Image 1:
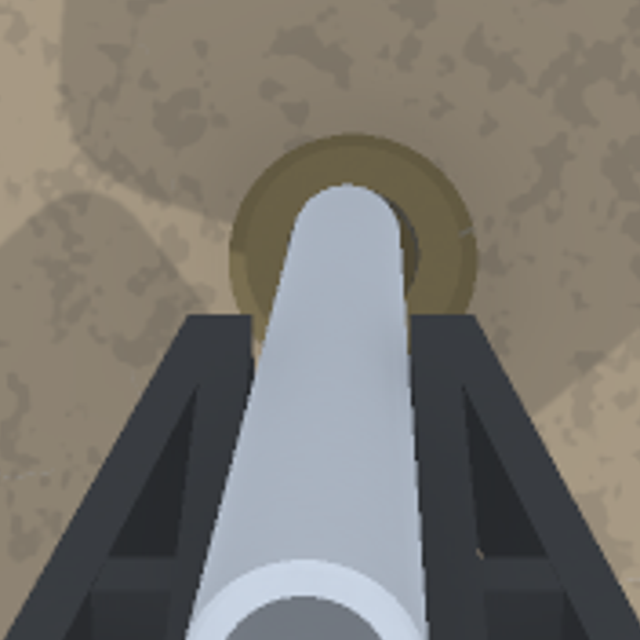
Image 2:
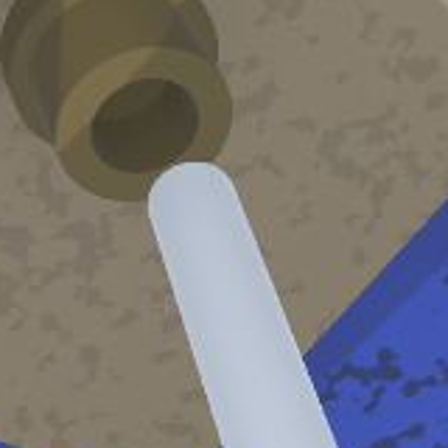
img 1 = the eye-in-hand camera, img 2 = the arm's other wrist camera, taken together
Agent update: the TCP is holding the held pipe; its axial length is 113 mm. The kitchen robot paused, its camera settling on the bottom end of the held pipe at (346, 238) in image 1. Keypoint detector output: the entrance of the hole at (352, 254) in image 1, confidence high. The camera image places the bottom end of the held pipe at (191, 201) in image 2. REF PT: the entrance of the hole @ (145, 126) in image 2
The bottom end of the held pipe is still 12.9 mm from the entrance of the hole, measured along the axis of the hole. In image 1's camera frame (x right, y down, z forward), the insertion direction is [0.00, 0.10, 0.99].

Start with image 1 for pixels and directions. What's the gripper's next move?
Swing the held pipe's back end 10° toward the top of the picture, pivoting on its tip. Then push it straight in.
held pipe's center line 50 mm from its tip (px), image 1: (335, 351)
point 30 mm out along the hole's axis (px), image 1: (353, 239)
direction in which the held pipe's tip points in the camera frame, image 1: [0.01, -0.08, 1.00]
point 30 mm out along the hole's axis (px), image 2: (237, 311)
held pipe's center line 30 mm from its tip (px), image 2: (254, 376)
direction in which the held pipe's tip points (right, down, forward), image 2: [-0.25, -0.59, 0.77]
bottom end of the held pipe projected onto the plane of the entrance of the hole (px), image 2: (154, 126)
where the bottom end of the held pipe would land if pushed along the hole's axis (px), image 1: (346, 245)
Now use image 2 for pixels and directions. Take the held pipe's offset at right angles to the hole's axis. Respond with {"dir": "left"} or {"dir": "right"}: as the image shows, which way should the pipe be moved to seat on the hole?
{"dir": "left"}
